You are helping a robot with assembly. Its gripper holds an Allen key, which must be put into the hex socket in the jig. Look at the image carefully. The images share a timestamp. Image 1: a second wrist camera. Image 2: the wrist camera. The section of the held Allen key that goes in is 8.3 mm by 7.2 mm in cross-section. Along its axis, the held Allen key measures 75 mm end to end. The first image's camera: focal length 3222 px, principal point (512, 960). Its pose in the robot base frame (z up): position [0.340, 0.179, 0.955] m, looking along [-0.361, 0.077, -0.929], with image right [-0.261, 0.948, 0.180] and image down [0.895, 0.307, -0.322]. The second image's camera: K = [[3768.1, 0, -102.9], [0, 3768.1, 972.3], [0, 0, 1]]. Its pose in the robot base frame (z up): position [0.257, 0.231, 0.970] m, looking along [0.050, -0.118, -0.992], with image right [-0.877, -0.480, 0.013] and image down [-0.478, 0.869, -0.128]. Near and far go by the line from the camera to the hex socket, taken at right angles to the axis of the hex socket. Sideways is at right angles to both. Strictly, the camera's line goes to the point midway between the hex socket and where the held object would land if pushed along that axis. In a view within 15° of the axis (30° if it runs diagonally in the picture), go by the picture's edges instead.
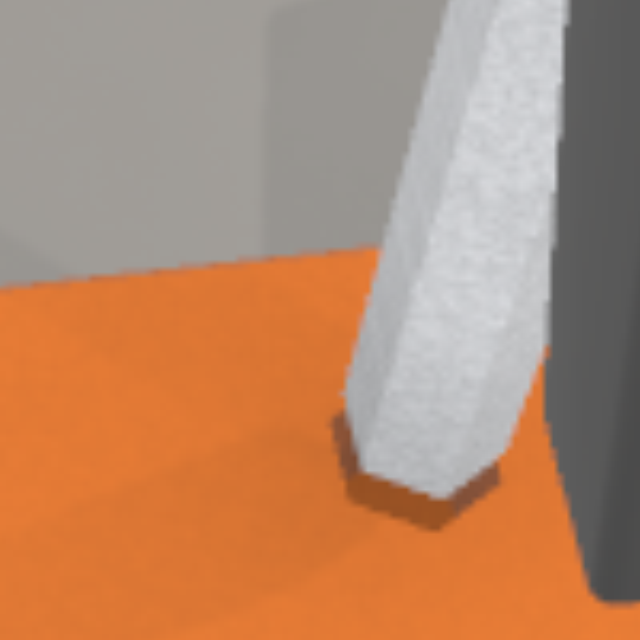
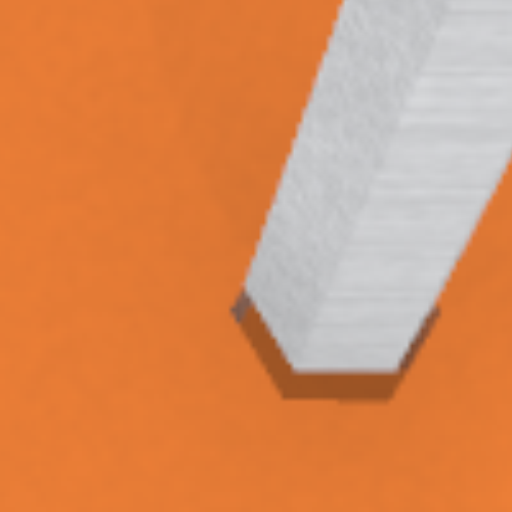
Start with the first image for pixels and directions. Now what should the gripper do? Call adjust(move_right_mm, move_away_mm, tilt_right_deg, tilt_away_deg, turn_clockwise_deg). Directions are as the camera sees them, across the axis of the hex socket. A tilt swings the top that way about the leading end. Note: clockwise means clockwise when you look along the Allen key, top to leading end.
adjust(0.0, 0.1, 0, 0, 0)
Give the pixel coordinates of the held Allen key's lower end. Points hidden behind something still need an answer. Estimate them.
(422, 427)
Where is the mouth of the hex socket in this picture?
(415, 451)
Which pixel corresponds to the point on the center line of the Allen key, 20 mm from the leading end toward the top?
(495, 201)
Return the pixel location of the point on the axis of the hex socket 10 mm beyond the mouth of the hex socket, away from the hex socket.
(448, 349)
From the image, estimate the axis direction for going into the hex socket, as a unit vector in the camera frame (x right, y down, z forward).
[-0.18, 0.32, 0.93]
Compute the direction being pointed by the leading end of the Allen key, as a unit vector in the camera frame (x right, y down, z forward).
[-0.18, 0.33, 0.93]
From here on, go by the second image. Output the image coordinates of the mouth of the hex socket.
(335, 311)
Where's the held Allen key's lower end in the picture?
(342, 290)
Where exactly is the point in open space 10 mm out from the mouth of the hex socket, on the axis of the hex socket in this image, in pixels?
(368, 235)
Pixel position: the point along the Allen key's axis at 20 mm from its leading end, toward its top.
(415, 122)
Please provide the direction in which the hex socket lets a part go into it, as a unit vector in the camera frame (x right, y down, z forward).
[-0.01, 0.13, 0.99]
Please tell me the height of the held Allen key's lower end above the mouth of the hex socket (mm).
3
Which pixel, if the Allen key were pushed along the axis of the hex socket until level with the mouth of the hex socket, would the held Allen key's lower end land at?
(334, 309)
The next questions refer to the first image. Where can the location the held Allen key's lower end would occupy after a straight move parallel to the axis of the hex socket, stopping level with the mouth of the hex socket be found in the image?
(414, 452)
